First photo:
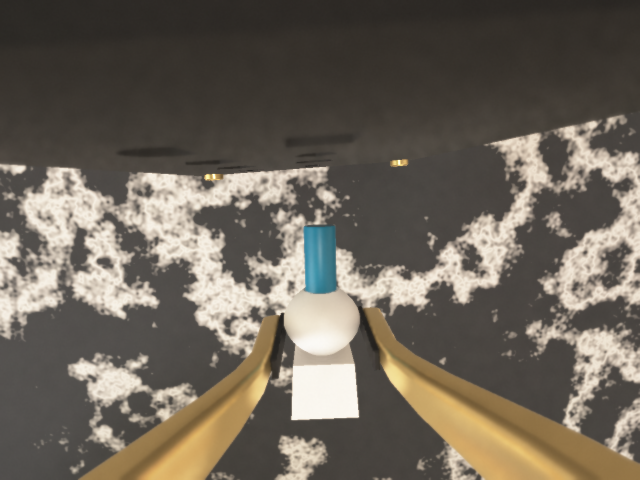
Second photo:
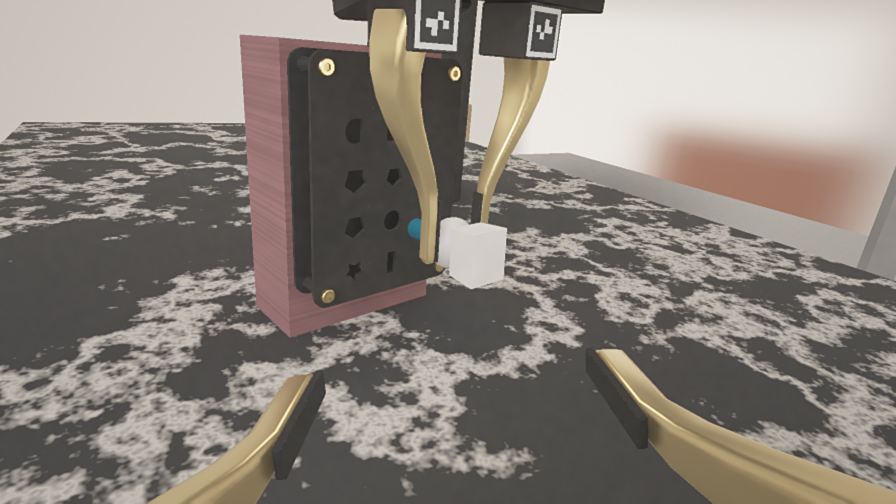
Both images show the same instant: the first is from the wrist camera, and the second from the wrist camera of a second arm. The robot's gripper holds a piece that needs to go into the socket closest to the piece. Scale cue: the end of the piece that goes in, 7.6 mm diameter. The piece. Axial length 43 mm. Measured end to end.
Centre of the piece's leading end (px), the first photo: x=319, y=225
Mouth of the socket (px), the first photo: x=314, y=161
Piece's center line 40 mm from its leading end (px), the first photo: x=323, y=382
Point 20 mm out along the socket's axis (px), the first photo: x=320, y=245
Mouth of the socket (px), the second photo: x=392, y=220
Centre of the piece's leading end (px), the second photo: x=415, y=227
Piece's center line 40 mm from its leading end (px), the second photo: x=483, y=256
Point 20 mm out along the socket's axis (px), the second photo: x=423, y=234
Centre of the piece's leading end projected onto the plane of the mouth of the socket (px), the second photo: x=393, y=217
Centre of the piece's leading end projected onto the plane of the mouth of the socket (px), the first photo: x=314, y=161
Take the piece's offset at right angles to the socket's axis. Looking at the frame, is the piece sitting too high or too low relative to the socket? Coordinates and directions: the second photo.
Too high
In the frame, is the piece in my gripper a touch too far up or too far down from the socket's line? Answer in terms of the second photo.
up
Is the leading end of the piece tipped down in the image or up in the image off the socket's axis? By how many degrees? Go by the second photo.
Down, 1 degree
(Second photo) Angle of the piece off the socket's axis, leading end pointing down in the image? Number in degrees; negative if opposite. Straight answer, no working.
1
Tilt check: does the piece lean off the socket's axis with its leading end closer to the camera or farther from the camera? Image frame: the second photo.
Farther
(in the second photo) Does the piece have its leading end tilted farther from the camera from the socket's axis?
Yes
